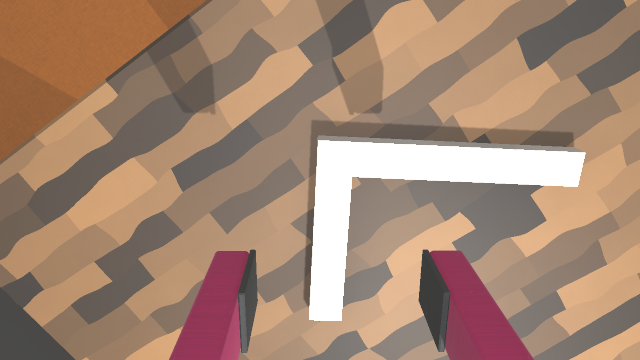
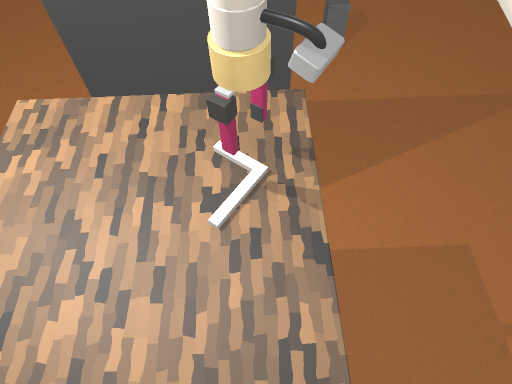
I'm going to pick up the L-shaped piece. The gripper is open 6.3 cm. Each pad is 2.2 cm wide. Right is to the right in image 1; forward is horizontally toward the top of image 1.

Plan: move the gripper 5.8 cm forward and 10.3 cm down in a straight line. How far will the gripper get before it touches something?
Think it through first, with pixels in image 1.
Path of the gripper's tip: (338, 275) to (330, 90)
Height above the table: 8.1 cm to -2.2 cm
After 8.1 cm, a finger hits the L-shaped piece at (395, 143).
Answer: About 8.1 cm
